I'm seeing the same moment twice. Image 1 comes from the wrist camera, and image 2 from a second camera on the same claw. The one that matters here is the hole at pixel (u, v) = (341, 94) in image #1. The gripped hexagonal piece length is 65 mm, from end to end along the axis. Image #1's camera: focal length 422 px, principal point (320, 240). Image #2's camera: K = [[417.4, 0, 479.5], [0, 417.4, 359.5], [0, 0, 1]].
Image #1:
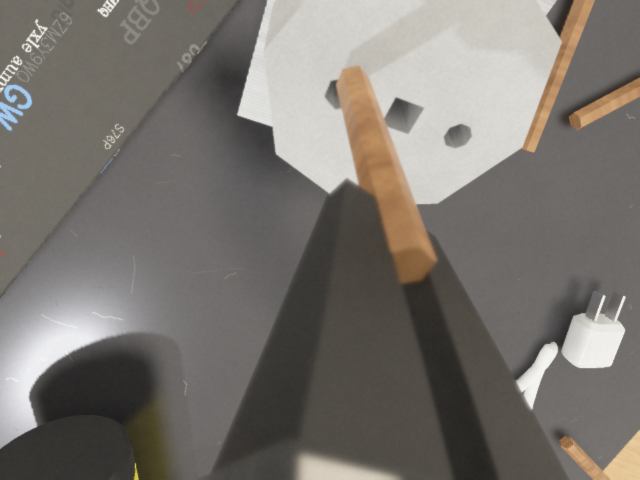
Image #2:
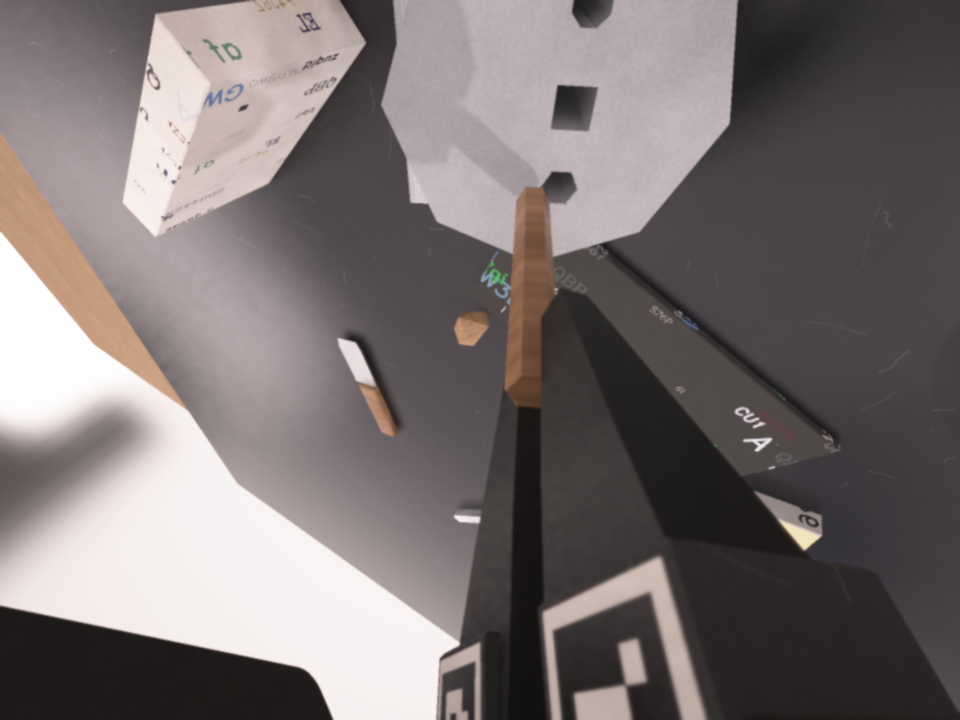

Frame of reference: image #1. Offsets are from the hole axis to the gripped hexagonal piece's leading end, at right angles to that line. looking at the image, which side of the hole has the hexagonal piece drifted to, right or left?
right

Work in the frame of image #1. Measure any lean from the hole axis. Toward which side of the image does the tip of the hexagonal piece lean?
Left

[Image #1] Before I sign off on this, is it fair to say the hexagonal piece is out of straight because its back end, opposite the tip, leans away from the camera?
No

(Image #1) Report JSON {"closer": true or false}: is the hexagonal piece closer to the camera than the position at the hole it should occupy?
{"closer": true}

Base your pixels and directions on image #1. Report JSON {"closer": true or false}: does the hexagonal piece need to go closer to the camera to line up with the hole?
{"closer": false}

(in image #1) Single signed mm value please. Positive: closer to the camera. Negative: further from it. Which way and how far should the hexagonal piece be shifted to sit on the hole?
-6.6
